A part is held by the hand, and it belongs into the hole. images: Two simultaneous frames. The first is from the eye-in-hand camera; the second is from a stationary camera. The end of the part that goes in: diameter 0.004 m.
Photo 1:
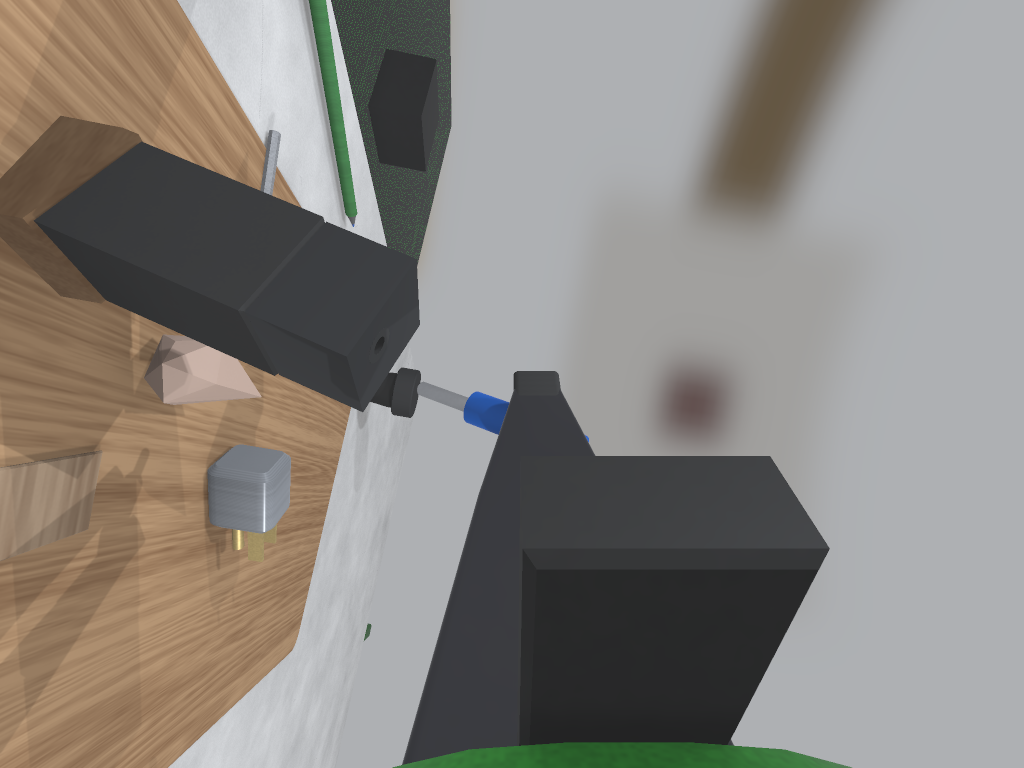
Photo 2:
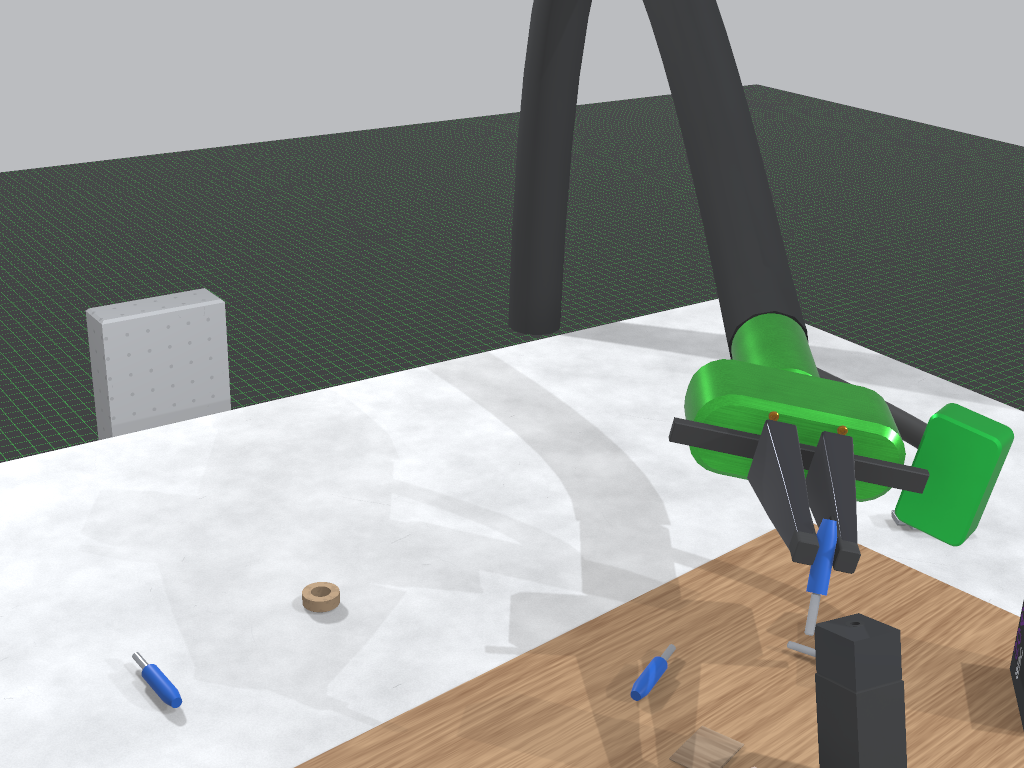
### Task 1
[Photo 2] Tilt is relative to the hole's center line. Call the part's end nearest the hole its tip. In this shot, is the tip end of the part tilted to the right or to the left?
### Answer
It's tilted to the left.
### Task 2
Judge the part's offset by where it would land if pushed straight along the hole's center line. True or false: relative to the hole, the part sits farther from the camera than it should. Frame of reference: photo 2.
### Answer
False
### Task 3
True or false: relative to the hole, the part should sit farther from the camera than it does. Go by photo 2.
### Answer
True
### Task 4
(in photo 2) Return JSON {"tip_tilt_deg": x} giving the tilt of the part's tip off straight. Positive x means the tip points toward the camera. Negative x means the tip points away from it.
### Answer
{"tip_tilt_deg": 18}
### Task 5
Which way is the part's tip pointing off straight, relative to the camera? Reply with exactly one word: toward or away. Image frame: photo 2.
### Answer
toward
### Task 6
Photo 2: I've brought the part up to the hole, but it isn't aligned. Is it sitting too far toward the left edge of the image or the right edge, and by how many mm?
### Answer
The left edge, 20 mm
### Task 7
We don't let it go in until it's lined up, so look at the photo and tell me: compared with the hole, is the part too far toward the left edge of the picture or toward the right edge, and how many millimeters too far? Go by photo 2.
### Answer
Toward the left edge, 20 mm
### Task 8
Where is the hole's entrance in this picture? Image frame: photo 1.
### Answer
[379, 345]
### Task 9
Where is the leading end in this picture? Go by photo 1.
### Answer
[420, 387]
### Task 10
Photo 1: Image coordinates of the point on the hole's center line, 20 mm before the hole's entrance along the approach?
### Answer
[462, 381]
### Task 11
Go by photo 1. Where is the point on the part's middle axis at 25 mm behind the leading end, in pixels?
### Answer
[495, 415]
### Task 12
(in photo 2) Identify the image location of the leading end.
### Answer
[808, 635]
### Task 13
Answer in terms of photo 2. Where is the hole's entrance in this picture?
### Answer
[855, 623]
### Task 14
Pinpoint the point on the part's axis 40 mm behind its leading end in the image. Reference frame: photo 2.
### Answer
[825, 542]
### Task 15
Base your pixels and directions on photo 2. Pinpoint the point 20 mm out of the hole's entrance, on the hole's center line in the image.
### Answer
[853, 580]
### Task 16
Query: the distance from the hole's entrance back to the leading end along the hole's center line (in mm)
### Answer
4 mm
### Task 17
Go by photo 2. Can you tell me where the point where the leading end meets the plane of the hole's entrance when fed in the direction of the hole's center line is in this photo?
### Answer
[809, 644]
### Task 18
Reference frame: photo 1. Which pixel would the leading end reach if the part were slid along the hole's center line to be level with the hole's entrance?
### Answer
[407, 382]
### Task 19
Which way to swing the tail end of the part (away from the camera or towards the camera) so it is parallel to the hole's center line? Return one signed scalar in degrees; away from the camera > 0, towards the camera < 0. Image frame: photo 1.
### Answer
+21
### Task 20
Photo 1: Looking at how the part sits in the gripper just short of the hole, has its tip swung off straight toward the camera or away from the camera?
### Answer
Its tip has swung 21° away from the camera.
